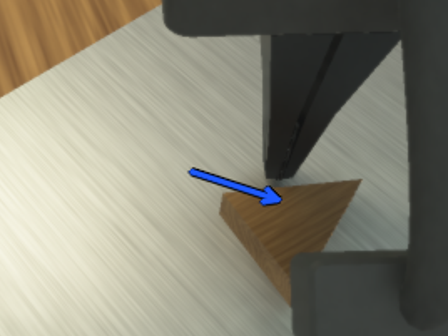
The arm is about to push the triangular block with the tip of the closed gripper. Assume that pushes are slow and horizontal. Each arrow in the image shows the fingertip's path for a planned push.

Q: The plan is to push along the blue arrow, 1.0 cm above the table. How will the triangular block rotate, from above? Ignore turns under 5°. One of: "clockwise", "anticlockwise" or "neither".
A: neither
